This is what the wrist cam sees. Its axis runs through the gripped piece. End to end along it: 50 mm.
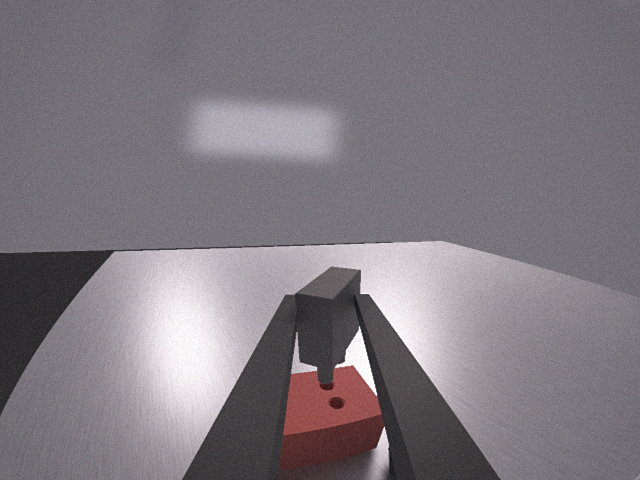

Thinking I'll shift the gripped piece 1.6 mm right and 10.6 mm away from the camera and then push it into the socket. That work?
No. Tilt the gripped piece's top 5.5° right and 2.7° away from the camera, pivoting on its tip. Turn it 43.4° counterclockwise, as seen from its top. Then make that move, and slide it straight in.

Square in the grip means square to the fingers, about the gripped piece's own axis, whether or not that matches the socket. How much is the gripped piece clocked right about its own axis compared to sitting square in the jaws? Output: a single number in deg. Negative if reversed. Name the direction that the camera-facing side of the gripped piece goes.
-25.0
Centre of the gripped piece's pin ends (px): (332, 369)
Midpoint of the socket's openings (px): (331, 393)
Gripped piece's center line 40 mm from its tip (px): (331, 300)
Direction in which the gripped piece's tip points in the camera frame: [0.03, 0.98, 0.22]
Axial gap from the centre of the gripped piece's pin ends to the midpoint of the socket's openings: 26.9 mm
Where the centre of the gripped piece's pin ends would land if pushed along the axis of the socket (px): (327, 405)
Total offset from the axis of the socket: 10.7 mm
